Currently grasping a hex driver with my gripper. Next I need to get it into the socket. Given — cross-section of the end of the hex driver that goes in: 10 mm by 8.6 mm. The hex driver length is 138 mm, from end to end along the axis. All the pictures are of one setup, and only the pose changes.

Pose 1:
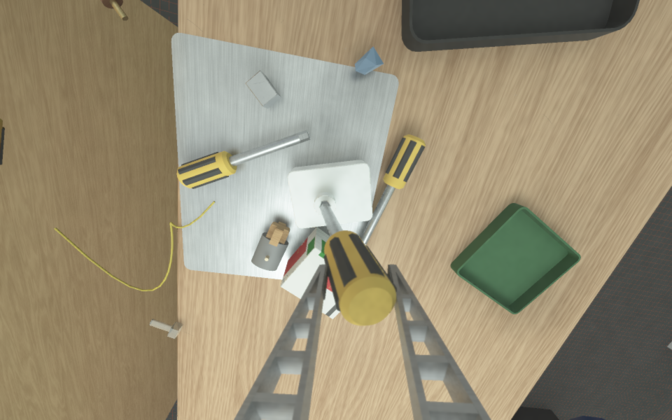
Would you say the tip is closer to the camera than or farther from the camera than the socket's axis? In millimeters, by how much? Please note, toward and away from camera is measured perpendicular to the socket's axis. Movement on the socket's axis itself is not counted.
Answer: 0 mm
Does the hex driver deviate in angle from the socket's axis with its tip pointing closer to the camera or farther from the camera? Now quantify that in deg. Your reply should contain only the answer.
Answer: 1° farther
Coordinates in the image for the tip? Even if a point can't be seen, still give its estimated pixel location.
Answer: [324, 207]
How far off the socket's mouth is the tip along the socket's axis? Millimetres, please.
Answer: Unclear at this size: roughly 0 to 19 mm. A closer look would help.

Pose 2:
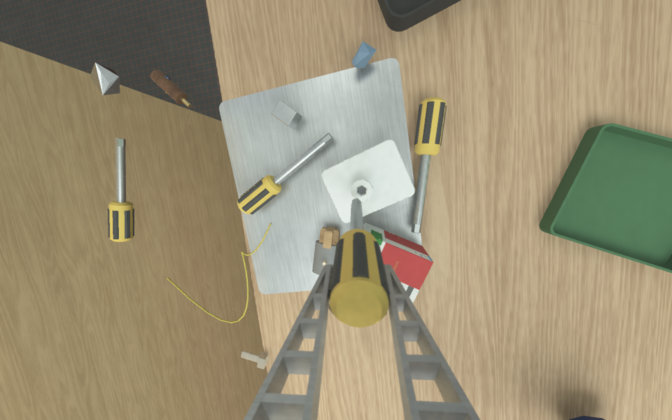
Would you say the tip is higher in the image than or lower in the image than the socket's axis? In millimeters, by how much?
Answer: 11 mm lower
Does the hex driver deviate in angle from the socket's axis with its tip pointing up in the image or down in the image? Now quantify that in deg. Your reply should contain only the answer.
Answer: 11° up
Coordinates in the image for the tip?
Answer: [356, 202]
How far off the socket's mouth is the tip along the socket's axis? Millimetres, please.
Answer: Unclear from nearly end-on: roughly 0 to 24 mm. A side view would settle it.

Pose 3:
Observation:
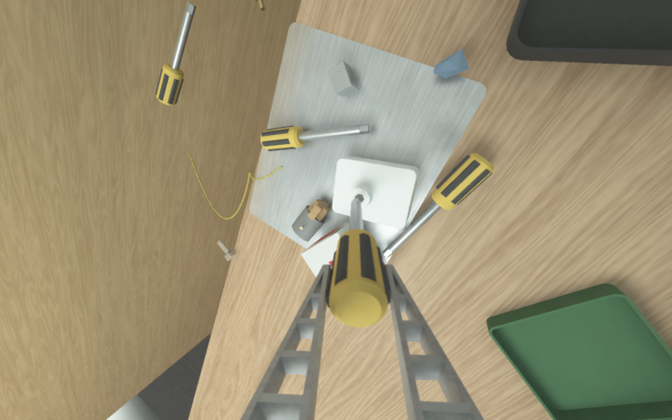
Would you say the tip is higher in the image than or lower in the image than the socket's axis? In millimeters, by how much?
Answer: 1 mm lower
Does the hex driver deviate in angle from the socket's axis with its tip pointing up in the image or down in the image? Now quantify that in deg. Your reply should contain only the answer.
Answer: 3° up
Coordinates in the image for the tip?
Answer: [356, 202]
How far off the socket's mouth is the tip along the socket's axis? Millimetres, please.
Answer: Unclear at this size: roughly 2 to 27 mm. A closer look would help.
